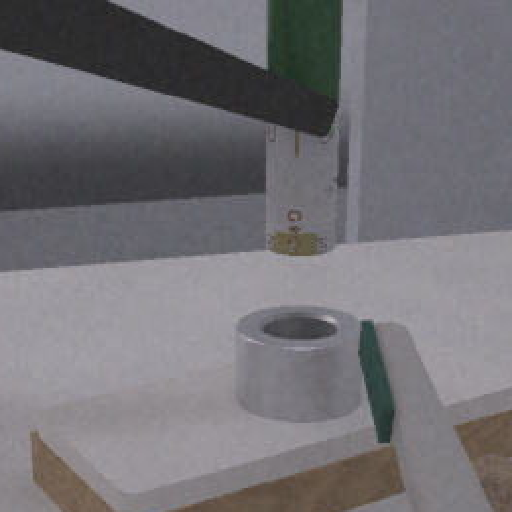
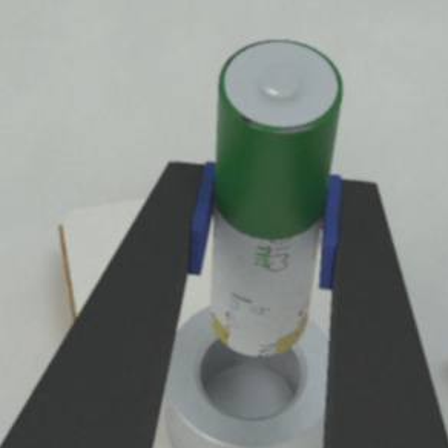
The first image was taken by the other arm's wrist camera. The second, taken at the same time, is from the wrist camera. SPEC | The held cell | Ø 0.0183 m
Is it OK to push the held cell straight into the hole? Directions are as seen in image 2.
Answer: Yes. It's lined up and straight, so push it straight in.
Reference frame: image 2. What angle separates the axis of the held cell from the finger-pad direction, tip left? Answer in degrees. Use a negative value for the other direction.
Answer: 0
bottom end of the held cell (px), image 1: (300,247)
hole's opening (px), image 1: (299,325)
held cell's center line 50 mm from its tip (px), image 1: (303,51)
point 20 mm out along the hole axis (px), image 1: (301,254)
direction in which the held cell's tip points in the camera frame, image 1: [0.02, 0.93, 0.37]
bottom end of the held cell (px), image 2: (258,314)
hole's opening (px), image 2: (250,369)
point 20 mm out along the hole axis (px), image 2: (254,317)
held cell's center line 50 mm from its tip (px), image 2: (274,147)
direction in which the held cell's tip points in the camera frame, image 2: [-0.03, 0.59, 0.81]
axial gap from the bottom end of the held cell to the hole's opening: 22.1 mm
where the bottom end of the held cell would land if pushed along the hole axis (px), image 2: (253,372)
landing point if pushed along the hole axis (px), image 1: (298,326)
